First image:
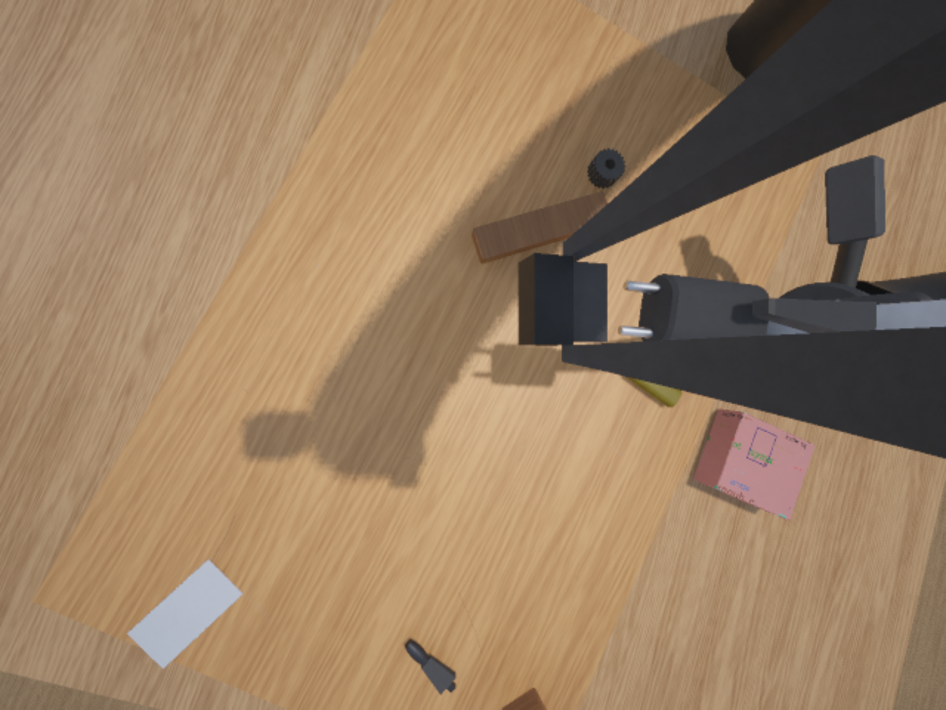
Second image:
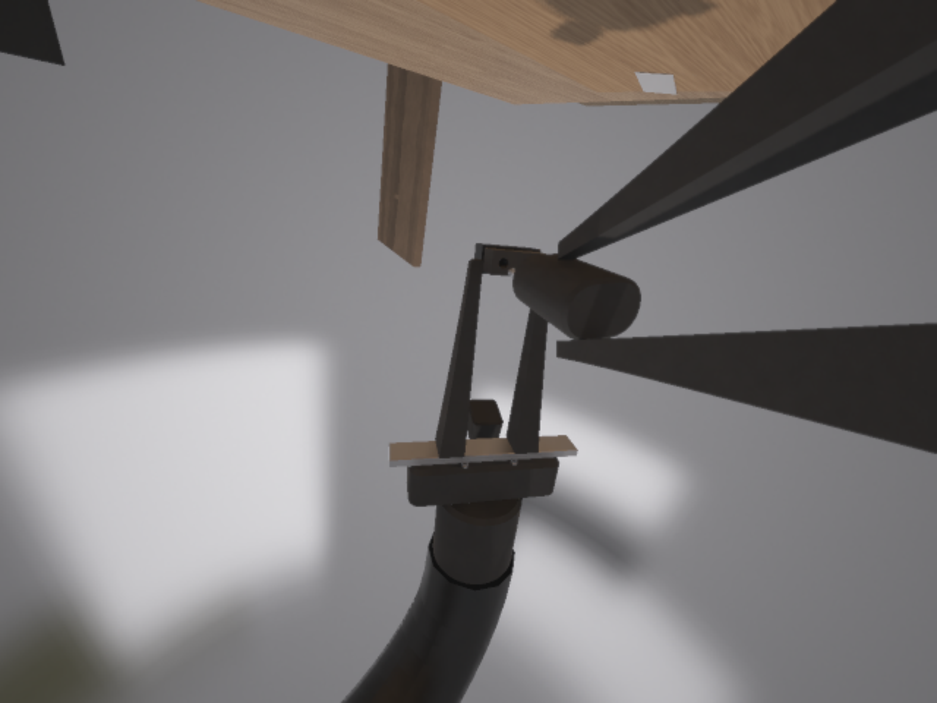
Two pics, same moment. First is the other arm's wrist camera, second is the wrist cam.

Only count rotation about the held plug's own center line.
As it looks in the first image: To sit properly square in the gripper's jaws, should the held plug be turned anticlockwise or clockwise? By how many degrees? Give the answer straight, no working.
anticlockwise, 8 degrees

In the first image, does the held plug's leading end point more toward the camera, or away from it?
toward
